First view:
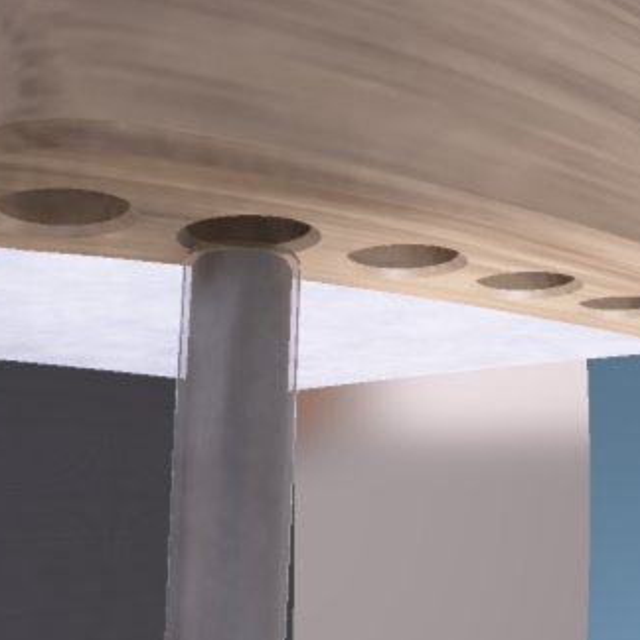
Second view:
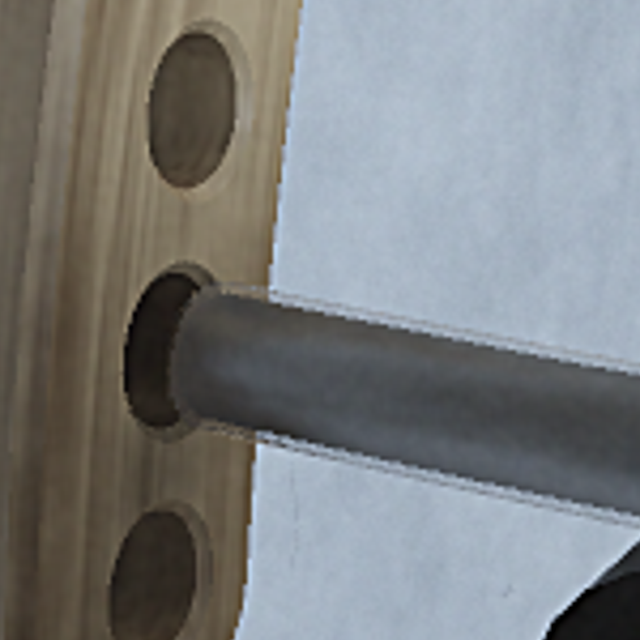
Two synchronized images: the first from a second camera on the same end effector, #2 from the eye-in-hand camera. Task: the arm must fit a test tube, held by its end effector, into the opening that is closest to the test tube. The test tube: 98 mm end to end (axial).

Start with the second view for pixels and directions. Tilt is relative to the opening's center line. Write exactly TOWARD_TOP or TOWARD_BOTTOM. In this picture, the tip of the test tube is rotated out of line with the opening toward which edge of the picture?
TOWARD_TOP
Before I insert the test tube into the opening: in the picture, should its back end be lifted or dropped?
Lifted
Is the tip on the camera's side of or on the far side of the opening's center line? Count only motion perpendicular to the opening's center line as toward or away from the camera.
Far side
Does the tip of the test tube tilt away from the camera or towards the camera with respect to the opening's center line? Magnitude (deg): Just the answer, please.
2° towards
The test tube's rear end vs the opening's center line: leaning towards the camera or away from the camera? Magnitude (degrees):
2° away
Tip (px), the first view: [242, 254]
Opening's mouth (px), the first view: [248, 237]
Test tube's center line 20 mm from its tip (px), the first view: [234, 430]
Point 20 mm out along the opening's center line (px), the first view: [249, 415]
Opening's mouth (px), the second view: [178, 352]
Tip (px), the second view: [203, 352]
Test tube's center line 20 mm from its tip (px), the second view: [394, 394]
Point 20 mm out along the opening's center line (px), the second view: [366, 386]
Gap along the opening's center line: 2 mm
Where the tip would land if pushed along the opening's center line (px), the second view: [189, 350]
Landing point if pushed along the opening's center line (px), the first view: [242, 242]
